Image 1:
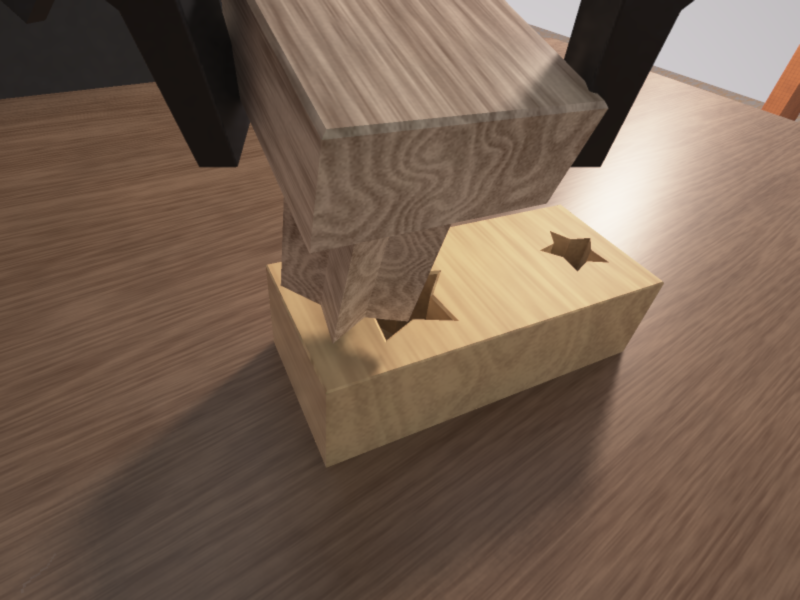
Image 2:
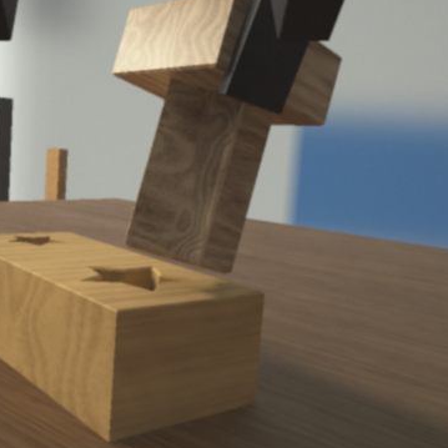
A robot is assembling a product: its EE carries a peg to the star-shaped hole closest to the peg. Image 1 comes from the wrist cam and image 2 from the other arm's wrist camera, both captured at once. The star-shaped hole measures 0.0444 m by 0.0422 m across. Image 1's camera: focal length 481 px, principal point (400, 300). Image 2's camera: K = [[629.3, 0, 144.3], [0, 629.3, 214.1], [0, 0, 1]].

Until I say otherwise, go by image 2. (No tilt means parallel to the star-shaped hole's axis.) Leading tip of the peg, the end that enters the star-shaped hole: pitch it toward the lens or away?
Away

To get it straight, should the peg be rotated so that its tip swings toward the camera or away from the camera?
Away from the camera

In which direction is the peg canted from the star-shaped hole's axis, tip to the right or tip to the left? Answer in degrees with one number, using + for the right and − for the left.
-12

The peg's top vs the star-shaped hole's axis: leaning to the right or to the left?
right

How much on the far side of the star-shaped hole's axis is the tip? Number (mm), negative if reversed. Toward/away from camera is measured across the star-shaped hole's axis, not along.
-15.2

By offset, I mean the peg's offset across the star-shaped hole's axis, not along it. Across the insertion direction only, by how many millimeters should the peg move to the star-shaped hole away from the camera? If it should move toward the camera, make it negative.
+15.2 mm

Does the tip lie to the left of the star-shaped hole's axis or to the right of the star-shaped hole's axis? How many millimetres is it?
right, 14.1 mm

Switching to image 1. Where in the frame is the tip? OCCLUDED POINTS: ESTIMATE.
(349, 289)

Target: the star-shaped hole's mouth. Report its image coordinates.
(397, 295)

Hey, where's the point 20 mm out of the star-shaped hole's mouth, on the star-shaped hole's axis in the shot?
(402, 252)

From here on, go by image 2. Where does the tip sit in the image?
(171, 259)

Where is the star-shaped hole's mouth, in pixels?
(133, 276)

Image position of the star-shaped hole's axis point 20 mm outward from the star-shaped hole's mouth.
(137, 226)

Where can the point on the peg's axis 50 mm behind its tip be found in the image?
(206, 131)

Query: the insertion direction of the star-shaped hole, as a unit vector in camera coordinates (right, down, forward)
[-0.06, 0.99, 0.11]

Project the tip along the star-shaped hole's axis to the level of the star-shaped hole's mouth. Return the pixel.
(169, 287)

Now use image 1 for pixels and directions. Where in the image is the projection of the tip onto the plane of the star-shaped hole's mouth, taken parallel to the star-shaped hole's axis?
(348, 312)

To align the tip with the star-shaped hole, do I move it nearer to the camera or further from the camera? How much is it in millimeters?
further, 11.4 mm

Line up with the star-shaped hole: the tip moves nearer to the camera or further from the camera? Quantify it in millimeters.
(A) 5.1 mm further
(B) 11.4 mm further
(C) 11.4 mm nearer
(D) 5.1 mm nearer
B

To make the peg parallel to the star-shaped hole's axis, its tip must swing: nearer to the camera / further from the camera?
nearer

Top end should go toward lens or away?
away
